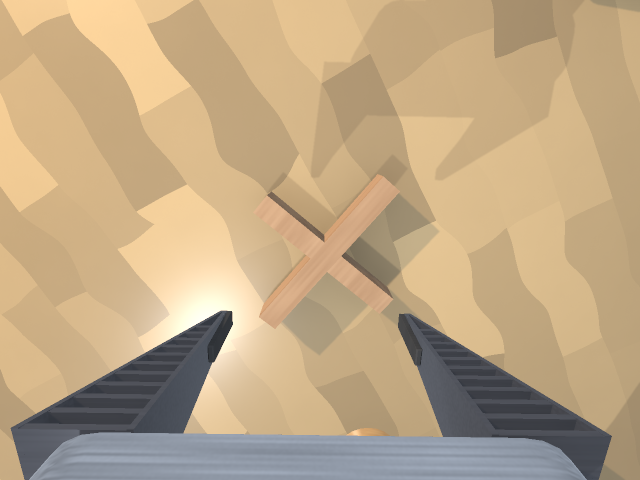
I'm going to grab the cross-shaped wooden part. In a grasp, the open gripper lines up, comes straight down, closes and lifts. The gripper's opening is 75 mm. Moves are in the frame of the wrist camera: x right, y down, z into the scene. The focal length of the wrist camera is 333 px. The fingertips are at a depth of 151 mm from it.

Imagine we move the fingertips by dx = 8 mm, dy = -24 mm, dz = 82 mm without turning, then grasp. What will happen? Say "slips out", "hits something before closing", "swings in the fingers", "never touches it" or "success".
success

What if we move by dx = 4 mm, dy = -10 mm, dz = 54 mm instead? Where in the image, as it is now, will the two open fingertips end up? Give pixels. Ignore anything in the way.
(262, 281) and (384, 283)

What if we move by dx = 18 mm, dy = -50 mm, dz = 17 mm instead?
(277, 211) and (425, 214)

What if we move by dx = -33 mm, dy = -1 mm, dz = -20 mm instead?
(134, 326) and (325, 329)

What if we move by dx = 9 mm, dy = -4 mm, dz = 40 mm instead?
(267, 294) and (398, 296)

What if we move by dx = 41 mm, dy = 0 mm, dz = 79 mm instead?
(321, 290) and (429, 292)

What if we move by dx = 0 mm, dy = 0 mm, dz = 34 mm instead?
(248, 303) and (383, 305)

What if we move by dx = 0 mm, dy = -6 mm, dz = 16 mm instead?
(241, 298) and (390, 300)
